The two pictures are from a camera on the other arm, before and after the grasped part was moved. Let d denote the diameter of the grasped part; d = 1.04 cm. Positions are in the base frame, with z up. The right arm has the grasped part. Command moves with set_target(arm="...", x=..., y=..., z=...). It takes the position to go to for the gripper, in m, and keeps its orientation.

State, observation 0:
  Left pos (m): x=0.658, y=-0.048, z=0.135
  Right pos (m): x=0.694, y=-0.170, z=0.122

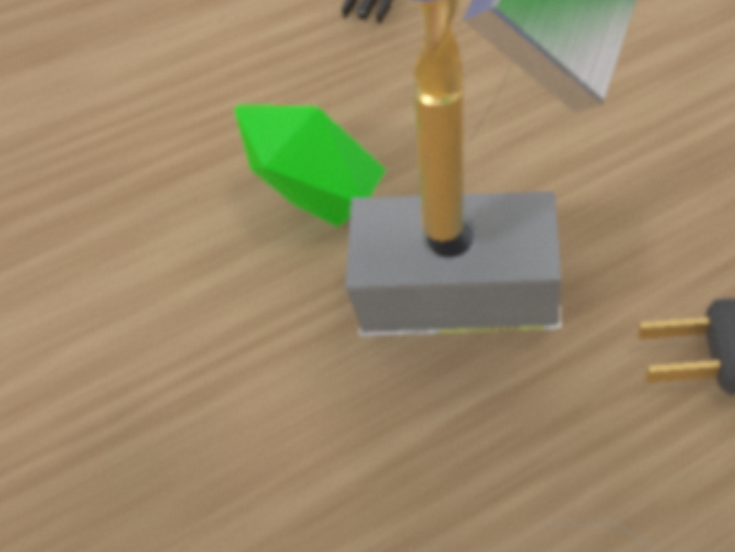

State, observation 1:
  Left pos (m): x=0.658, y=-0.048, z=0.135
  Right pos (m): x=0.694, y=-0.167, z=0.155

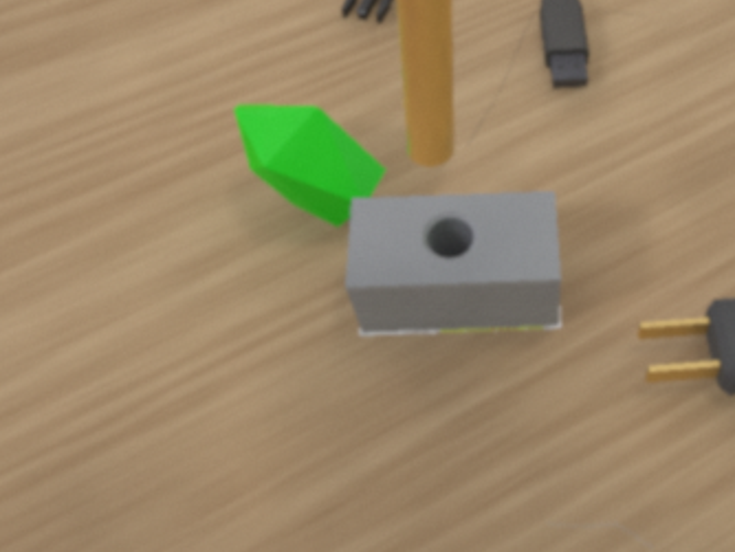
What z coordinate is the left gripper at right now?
0.135
